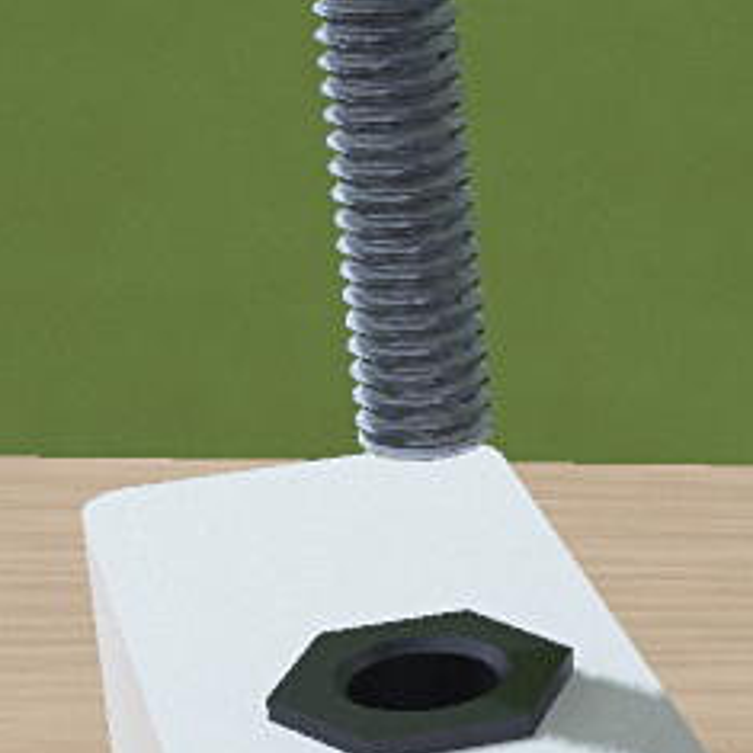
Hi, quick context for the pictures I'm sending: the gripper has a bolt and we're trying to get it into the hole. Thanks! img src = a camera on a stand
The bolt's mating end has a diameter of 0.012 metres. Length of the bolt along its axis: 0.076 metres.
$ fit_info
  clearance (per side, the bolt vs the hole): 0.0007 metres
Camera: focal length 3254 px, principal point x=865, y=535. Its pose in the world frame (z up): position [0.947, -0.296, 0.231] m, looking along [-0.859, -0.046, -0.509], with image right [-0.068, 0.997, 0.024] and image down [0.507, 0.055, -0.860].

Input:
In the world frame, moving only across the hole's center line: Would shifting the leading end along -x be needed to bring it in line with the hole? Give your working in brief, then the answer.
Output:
Move right ≈ -2.1 mm, along [-0.22, 0.97, 0.03]
Move to the far side ≈ -4.0 mm, along [-0.97, -0.22, -0.14]
x: -2.1 × -0.22 + -4.0 × -0.97 = 4.3 mm
=> no
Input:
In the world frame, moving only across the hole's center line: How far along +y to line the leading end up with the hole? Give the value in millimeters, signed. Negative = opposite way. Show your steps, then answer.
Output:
Move right ≈ -2.1 mm, along [-0.22, 0.97, 0.03]
Move to the far side ≈ -4.0 mm, along [-0.97, -0.22, -0.14]
y: -2.1 × 0.97 + -4.0 × -0.22 = -1.2 mm
=> -1.2
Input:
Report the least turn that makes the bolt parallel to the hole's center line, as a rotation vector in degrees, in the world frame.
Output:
[-1, 0, 0]
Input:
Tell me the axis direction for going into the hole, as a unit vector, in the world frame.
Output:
[0.13, 0.06, -0.99]
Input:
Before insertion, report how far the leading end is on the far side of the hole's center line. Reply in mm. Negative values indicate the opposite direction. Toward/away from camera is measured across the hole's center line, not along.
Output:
4.0
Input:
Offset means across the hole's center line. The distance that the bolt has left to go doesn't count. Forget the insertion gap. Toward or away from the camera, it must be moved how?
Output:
Toward the camera
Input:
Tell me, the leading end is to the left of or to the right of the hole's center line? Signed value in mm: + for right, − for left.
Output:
2.1
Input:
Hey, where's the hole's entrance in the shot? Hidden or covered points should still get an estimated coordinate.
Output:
x=421, y=672
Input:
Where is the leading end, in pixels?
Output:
x=426, y=438
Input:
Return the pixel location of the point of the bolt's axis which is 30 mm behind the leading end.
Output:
x=395, y=100
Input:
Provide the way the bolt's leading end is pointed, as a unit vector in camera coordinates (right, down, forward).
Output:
[0.03, 0.92, 0.39]
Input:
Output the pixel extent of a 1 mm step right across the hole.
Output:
11.6
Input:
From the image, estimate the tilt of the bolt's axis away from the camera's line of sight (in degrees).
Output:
69°
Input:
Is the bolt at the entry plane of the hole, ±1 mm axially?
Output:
no
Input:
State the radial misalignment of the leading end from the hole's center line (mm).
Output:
4.6 mm
